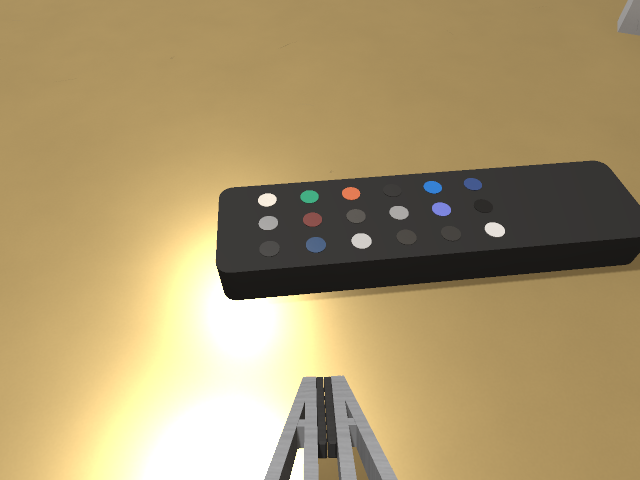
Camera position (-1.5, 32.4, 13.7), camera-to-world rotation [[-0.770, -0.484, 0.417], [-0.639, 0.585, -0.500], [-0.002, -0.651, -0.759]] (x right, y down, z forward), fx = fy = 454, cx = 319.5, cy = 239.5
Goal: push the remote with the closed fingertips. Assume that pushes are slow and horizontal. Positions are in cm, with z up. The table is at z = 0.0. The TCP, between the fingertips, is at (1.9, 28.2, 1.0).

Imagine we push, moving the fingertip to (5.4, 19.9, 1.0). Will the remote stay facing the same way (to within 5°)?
No.
